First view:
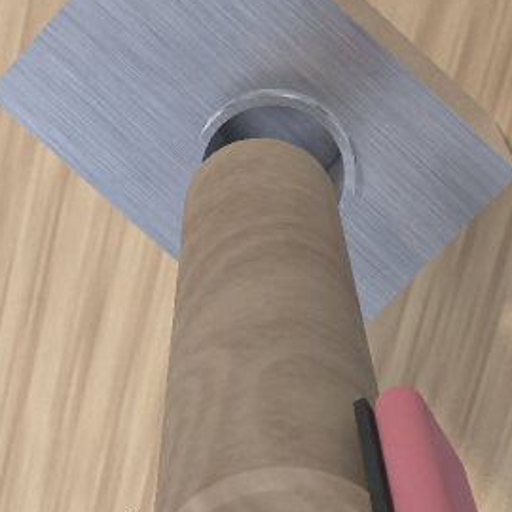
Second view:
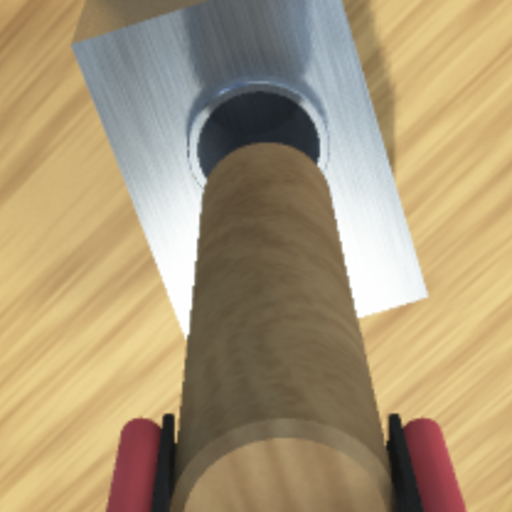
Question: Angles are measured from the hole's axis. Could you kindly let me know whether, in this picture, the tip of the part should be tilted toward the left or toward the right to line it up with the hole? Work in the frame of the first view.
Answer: The tip should be tilted toward the right.

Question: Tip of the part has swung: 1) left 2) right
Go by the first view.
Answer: 1

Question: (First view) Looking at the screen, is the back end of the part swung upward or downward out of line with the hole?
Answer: downward

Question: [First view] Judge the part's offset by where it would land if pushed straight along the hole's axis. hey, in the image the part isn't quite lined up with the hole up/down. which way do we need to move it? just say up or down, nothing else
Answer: down

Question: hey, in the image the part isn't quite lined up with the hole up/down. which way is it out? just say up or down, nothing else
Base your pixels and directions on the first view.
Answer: up

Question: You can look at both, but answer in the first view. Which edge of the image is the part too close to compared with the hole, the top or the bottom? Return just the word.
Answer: top

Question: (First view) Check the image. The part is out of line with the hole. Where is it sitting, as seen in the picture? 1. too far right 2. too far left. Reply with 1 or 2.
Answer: 2
